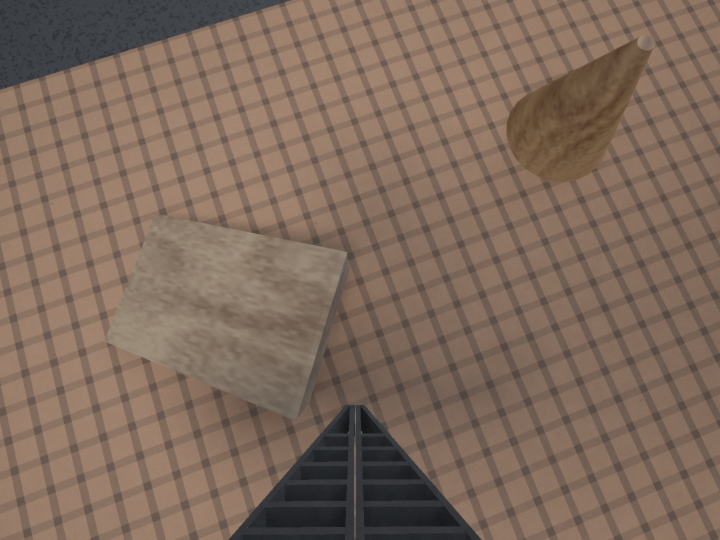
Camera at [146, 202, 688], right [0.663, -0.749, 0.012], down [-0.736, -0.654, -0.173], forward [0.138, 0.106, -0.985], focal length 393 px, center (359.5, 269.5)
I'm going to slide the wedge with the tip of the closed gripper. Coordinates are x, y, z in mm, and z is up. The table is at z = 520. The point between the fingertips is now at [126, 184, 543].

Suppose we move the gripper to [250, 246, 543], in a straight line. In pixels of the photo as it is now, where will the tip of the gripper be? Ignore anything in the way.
[442, 75]

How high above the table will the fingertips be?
23 mm

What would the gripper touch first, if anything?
Nothing

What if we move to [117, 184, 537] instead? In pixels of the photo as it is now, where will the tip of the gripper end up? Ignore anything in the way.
[338, 432]
